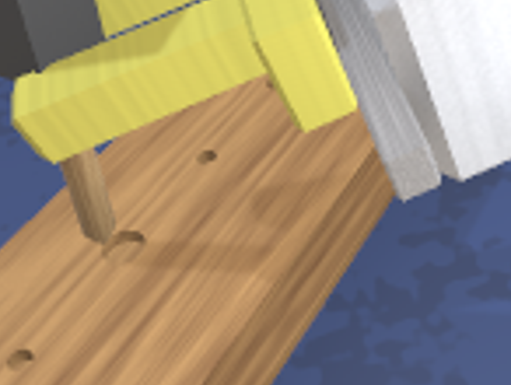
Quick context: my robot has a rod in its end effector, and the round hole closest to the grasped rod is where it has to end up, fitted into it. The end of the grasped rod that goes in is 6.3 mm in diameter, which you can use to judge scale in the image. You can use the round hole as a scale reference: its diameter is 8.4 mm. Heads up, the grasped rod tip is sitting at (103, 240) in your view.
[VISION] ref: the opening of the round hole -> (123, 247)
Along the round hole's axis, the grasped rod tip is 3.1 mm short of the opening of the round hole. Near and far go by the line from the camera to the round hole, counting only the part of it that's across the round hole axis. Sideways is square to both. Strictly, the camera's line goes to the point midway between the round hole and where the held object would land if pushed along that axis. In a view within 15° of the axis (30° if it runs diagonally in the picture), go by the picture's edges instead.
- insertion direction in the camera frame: [0.00, 0.78, 0.62]
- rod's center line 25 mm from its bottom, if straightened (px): (73, 148)
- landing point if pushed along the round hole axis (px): (106, 250)
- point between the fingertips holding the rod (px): (26, 72)
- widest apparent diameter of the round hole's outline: 46 px
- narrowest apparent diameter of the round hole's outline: 32 px
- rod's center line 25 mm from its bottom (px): (73, 144)
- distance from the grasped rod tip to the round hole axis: 3 mm
